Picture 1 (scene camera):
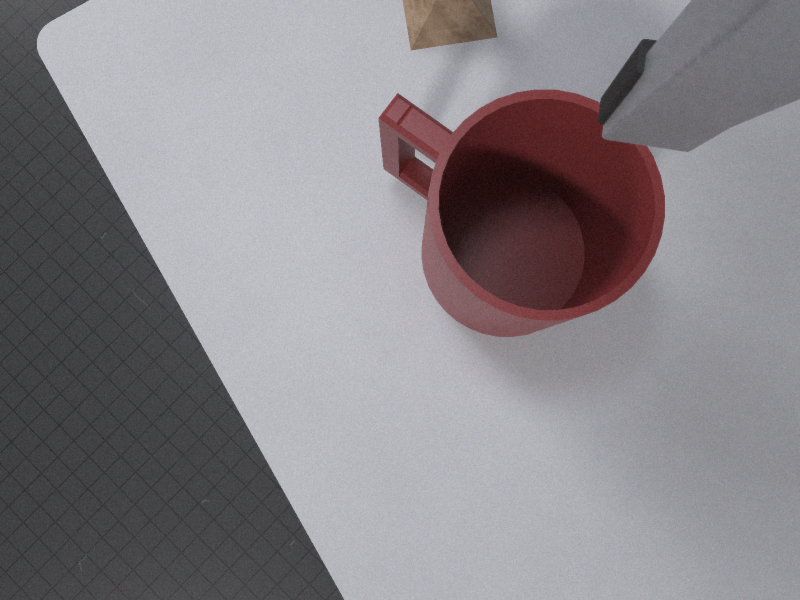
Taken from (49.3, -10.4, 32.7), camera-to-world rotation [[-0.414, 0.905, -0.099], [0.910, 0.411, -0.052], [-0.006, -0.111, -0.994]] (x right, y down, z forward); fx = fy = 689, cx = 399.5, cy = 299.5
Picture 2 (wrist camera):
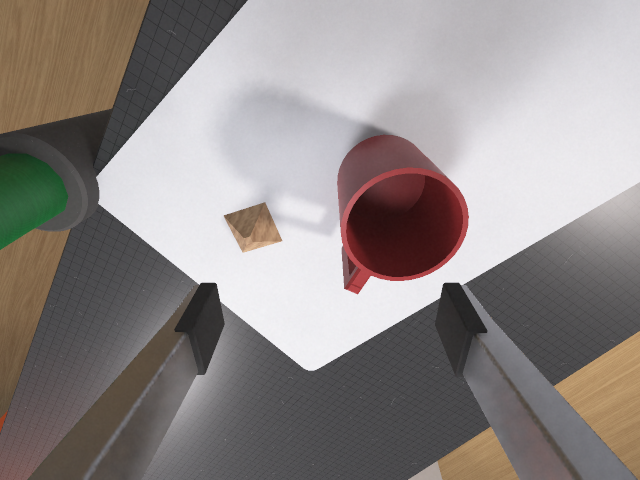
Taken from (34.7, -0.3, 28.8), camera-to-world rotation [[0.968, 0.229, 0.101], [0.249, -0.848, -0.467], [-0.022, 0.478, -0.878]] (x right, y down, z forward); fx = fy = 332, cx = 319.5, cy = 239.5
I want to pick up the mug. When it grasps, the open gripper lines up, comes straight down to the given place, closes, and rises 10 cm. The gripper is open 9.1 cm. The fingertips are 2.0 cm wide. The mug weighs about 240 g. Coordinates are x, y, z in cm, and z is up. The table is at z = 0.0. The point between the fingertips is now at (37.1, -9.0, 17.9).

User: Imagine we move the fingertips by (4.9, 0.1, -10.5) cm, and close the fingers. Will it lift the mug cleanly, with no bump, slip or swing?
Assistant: Yes.

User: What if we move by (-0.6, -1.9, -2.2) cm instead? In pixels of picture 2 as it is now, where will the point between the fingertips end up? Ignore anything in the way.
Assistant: (307, 302)

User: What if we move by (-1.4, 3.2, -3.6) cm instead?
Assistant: (317, 195)
